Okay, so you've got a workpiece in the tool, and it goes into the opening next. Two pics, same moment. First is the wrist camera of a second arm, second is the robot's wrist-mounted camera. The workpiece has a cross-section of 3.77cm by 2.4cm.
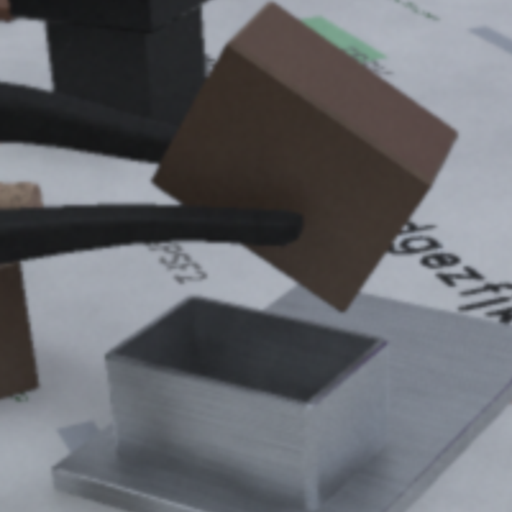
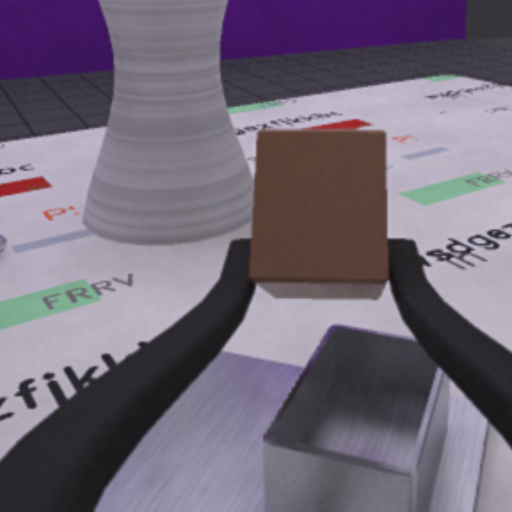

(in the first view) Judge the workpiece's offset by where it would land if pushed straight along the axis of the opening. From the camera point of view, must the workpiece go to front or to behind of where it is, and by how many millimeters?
To front, 7.6 mm
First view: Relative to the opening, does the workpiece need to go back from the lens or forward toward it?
Forward toward the lens, 7.6 mm.
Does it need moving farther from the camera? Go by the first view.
No.
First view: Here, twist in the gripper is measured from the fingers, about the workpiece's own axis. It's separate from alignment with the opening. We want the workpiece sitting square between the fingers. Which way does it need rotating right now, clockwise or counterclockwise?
It needs rotating counterclockwise, by 2°.
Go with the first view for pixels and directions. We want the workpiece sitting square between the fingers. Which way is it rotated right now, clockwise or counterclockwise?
Right now it's rotated clockwise, by 2°.
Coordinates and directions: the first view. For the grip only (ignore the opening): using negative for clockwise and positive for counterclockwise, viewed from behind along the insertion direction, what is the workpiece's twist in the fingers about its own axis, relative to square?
-2°
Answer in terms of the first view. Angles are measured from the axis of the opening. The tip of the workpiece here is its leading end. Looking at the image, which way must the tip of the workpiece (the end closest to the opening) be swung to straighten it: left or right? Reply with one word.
right
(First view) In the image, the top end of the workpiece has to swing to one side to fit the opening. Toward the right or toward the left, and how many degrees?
Toward the left, 31°
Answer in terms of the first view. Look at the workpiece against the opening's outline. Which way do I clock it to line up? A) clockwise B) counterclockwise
A
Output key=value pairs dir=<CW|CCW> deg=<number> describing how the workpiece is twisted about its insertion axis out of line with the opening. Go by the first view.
dir=CCW deg=16
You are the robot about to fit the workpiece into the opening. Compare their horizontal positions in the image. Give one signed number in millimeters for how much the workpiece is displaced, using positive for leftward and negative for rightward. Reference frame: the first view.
-4.6 mm
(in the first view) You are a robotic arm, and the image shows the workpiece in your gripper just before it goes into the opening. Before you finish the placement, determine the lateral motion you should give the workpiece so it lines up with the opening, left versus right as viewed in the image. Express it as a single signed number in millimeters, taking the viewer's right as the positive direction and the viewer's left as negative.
-4.6 mm
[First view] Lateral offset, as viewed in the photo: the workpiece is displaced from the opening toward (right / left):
Right
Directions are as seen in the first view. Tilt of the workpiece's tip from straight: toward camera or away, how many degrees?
Away, 10°
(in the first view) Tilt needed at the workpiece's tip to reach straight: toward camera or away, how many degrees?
Toward, 10°
